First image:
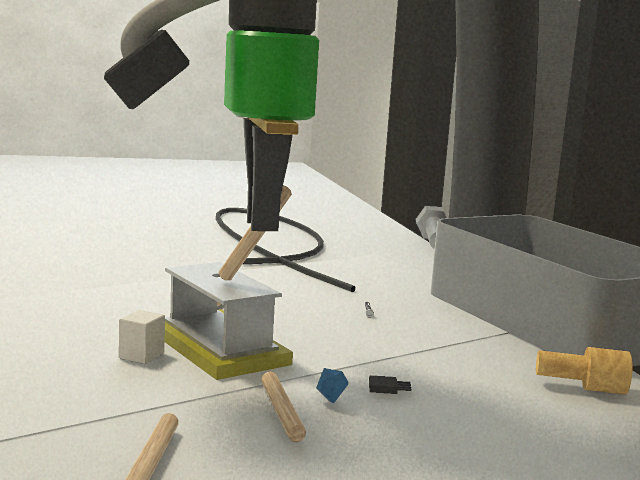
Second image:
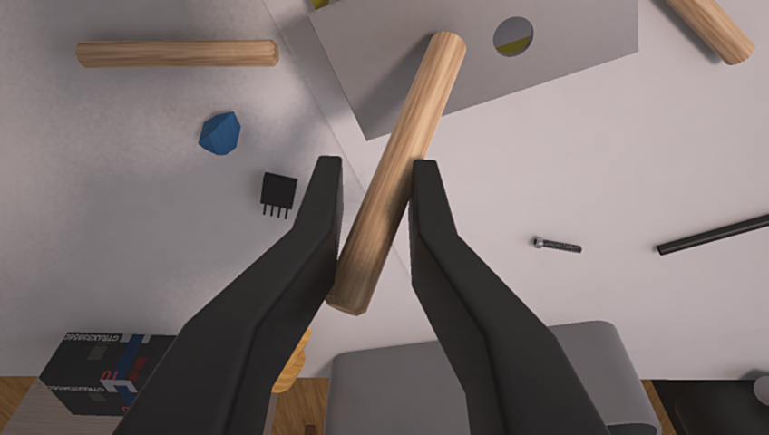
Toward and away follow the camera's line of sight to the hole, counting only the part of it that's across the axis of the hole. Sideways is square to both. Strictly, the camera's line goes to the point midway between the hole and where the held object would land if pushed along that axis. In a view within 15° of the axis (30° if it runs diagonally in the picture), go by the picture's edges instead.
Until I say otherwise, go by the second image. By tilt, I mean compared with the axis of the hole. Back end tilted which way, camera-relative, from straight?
Away from the camera.
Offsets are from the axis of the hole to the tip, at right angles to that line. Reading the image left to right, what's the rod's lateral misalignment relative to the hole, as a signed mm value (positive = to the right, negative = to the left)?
-14.6 mm
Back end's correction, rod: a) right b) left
a
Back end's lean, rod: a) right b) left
b
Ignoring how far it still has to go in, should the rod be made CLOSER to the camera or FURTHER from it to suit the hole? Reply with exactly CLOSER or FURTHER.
FURTHER
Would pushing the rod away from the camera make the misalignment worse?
No
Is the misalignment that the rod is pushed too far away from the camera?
No
